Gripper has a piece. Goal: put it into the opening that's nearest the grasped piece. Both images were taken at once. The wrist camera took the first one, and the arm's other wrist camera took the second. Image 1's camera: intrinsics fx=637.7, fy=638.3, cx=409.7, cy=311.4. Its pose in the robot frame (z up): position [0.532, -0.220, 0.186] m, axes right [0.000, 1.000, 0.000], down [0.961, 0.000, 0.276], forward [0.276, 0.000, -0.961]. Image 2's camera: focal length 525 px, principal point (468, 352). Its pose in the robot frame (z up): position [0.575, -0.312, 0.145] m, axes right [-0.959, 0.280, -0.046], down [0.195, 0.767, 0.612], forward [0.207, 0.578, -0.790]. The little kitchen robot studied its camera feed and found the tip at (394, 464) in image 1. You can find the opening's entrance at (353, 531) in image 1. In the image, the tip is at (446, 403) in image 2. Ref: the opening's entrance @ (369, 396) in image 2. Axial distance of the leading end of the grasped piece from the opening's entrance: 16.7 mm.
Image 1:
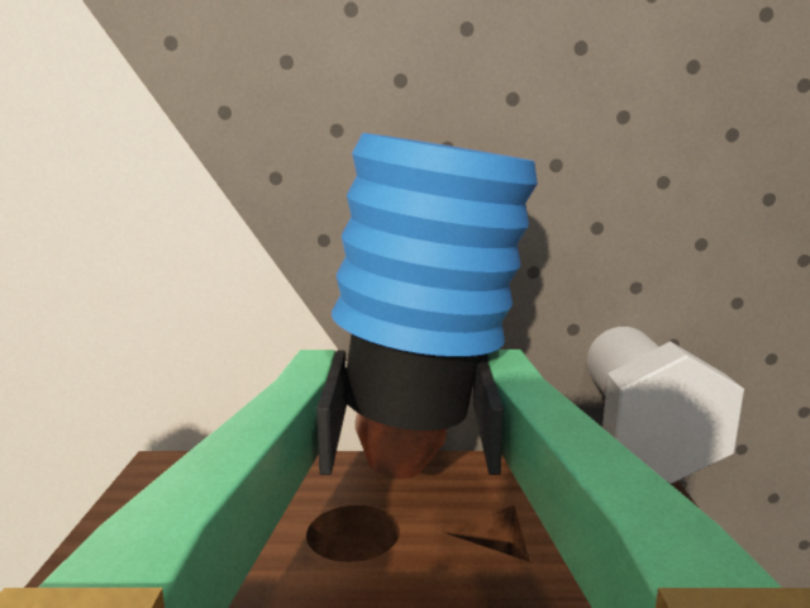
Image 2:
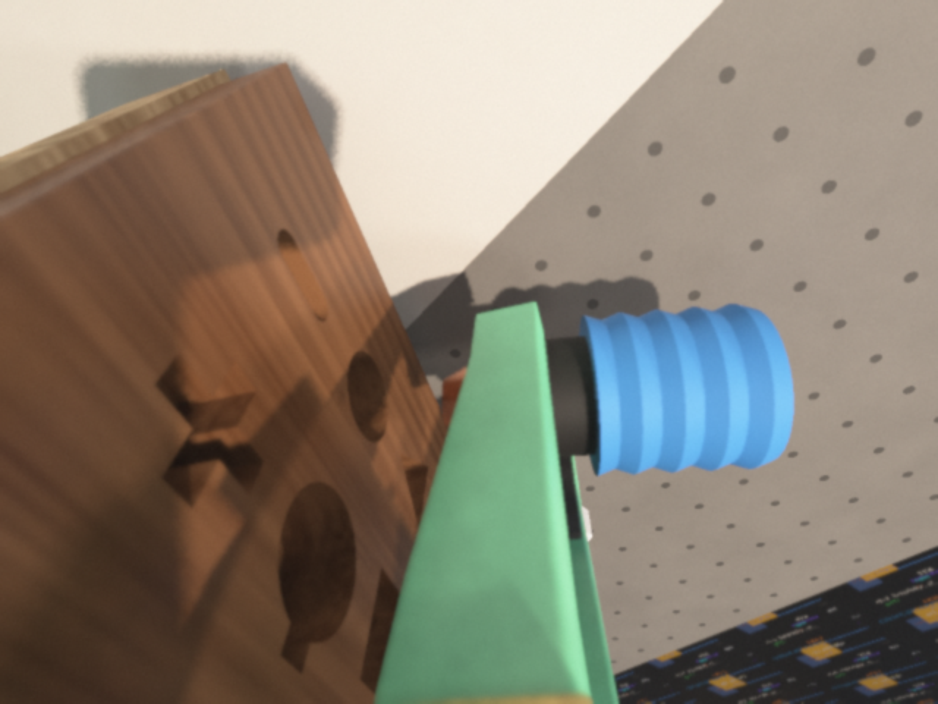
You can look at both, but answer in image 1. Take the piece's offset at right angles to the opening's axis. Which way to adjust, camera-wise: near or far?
Near.
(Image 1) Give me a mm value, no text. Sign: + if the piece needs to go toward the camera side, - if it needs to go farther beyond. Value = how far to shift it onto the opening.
3
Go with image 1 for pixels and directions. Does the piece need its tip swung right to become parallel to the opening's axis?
yes
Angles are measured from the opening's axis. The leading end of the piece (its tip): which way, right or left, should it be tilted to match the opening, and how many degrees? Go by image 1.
Right, 9°
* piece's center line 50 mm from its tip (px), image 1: (427, 267)
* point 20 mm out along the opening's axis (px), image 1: (351, 459)
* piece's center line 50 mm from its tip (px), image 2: (643, 391)
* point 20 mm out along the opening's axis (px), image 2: (444, 381)
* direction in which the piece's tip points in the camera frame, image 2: [-0.99, 0.07, 0.11]
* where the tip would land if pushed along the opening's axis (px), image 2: (386, 414)
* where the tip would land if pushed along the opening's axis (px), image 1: (395, 523)
